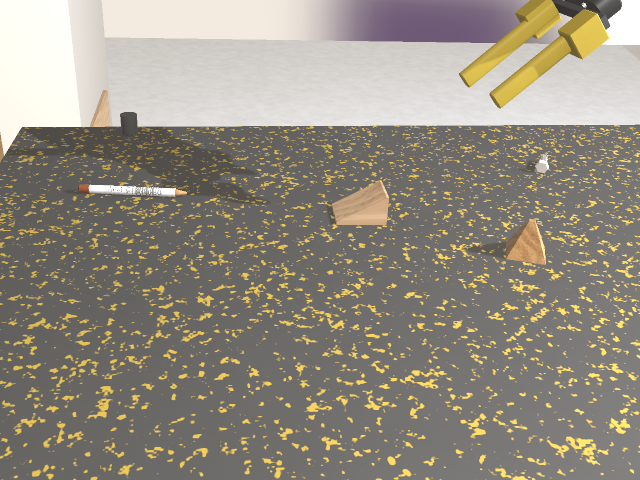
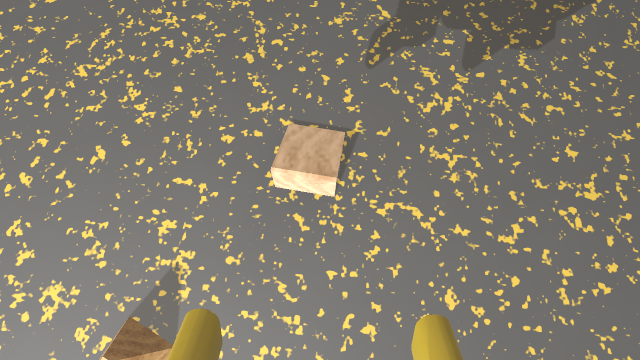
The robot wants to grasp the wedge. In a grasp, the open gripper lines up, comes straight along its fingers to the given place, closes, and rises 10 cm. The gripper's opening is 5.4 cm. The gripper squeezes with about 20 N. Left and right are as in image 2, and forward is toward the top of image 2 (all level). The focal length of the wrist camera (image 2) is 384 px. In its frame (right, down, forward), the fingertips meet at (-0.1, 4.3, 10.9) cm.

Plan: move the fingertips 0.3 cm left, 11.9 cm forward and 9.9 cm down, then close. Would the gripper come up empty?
Yes.

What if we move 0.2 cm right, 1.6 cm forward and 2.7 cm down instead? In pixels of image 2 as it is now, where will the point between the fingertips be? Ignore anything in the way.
(323, 285)

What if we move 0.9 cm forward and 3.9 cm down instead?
(317, 307)
